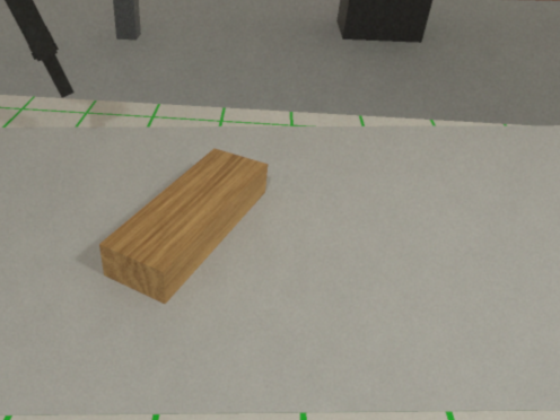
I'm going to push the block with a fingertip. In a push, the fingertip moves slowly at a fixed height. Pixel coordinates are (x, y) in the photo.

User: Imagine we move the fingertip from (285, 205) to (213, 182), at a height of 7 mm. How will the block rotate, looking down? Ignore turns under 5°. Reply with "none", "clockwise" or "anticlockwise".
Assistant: anticlockwise
